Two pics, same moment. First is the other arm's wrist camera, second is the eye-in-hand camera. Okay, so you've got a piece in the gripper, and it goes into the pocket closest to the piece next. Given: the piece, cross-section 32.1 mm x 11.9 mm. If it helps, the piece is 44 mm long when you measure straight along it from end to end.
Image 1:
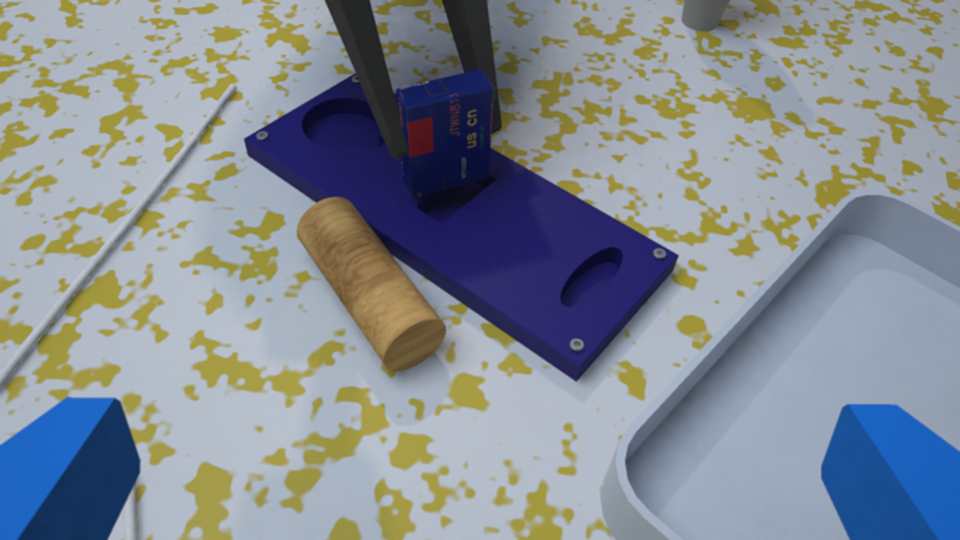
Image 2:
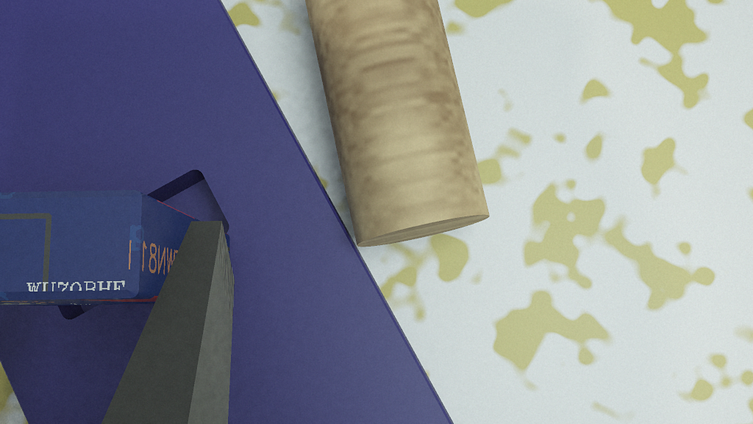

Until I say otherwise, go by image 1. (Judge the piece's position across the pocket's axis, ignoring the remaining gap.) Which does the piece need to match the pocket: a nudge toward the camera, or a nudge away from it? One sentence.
It needs a nudge toward the camera.
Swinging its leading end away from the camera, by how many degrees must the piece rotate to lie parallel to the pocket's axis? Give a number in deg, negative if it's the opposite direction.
-2
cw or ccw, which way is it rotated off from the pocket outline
cw
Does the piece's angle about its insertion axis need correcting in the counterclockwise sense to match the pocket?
Yes.
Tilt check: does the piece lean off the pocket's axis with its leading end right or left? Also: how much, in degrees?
right, 2°
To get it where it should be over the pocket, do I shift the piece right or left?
right
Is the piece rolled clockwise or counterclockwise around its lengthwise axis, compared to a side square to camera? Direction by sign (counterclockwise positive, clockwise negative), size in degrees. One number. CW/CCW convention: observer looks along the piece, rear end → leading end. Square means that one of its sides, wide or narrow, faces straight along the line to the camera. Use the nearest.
20
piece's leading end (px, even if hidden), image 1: (446,179)
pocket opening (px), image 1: (457,192)
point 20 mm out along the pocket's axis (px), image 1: (458,153)
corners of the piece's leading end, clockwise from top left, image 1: (405,180), (477,161), (487,177), (413,198)
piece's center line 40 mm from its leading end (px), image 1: (445,95)
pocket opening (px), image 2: (132,243)
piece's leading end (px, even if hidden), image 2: (138,269)
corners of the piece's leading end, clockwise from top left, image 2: (52,241), (226,238), (225,297), (49,300)
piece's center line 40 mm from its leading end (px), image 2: (9,248)
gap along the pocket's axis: 3.7 mm
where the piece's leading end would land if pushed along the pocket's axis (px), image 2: (146,270)
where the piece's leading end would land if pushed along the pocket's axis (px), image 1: (446,186)
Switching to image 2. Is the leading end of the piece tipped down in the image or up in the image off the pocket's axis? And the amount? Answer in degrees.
down, 1°
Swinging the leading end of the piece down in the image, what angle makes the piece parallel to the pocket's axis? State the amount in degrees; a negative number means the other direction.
-1
